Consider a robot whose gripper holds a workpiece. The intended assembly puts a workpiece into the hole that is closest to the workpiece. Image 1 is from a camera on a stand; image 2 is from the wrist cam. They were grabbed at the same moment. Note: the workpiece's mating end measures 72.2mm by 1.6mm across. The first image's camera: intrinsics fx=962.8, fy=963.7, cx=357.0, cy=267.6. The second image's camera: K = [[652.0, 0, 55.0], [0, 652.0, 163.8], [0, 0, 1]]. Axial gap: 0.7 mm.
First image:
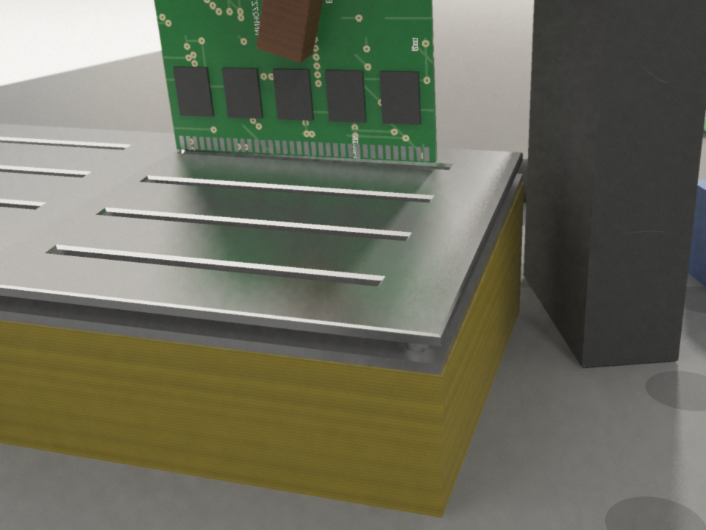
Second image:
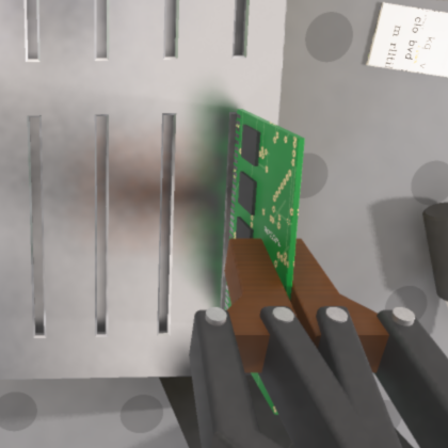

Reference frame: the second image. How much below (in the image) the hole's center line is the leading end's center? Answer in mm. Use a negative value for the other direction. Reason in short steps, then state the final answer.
Leading end at [232, 221], hole at [230, 228]
Gap along the axis ≈ 0.7 mm
Pushed straight in, it lands at [231, 220]
Its miss has a component of 7.3 px toward the top of the picture
Scale that way ≈ 2.98 px/mm
Offset = 7.3 / 2.98 = 2.4 mm
Final answer: -2.4

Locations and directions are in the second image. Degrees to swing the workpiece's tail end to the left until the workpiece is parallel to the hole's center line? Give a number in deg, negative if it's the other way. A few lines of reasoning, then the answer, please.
Leading end at [232, 221]
30 mm back along its center line: [263, 255]
If it were straight, that would be at [262, 257]
The difference has a component of 1.3 px to the right
At about 3.66 px/mm, that's 1.3 / 3.66 = 0.4 mm
Its tail end leans asin(0.4 / 30) = 1° that way, so its leading end points to the left
Final answer: 1

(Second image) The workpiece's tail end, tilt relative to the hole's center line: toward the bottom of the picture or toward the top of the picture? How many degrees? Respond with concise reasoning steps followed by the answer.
Leading end at [232, 221]
30 mm back along its center line: [263, 255]
If it were straight, that would be at [262, 257]
The difference has a component of 1.5 px toward the top of the picture
At about 3.45 px/mm, that's 1.5 / 3.45 = 0.4 mm
Its tail end leans asin(0.4 / 30) = 1° that way, so its leading end points toward the bottom of the picture
Final answer: up, 1°

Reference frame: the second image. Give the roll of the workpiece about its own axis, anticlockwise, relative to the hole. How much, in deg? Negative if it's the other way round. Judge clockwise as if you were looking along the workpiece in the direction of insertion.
-1
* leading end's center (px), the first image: [301, 155]
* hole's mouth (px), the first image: [310, 158]
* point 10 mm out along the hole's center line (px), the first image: [307, 121]
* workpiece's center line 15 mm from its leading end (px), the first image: [296, 98]
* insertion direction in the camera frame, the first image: [0.05, 0.89, 0.45]
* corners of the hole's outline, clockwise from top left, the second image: [231, 114], [241, 114], [230, 332], [221, 332]
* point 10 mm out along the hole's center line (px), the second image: [239, 239]
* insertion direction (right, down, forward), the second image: [-0.01, -0.24, 0.97]
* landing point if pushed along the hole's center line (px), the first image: [301, 157]

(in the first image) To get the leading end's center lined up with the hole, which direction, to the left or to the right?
right

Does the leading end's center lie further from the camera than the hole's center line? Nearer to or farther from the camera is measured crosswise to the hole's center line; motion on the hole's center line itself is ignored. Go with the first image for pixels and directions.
yes
